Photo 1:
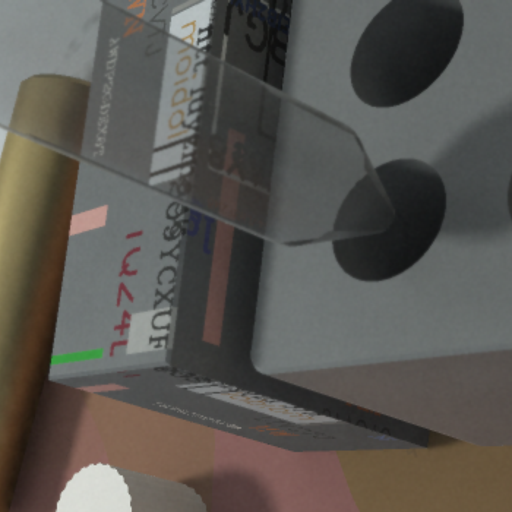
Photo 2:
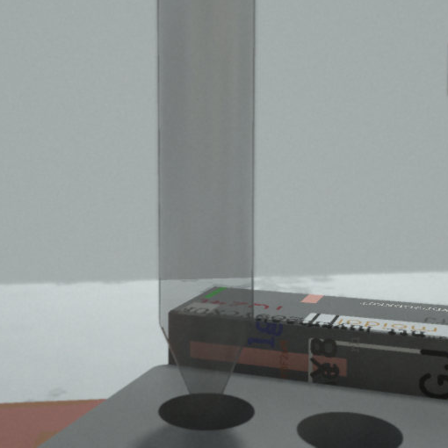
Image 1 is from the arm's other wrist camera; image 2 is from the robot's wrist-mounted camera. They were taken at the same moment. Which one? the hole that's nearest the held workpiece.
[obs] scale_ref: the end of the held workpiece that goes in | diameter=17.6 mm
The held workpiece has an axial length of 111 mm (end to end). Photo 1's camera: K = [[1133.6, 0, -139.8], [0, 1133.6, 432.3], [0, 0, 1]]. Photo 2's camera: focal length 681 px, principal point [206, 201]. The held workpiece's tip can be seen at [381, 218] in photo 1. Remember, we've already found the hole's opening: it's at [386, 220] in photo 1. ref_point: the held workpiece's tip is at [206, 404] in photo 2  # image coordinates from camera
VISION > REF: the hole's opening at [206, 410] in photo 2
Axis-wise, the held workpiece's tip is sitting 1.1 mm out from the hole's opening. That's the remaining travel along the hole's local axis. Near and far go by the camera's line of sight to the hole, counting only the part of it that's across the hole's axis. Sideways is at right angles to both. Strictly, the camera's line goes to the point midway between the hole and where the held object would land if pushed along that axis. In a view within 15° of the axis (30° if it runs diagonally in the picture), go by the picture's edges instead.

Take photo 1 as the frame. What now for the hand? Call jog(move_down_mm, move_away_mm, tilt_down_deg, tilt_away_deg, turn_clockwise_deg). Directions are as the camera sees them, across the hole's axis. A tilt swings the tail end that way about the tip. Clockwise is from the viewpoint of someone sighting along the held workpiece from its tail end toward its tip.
jog(-0.1, 0.0, 0, 0, 0)
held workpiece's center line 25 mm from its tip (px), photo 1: [260, 162]
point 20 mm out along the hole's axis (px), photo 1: [291, 176]
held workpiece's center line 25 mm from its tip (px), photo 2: [206, 272]
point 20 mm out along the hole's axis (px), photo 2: [206, 305]
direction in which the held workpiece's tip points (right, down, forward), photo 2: [0.00, 1.00, 0.09]
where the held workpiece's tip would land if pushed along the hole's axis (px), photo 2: [206, 410]
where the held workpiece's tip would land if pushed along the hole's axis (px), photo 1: [386, 220]
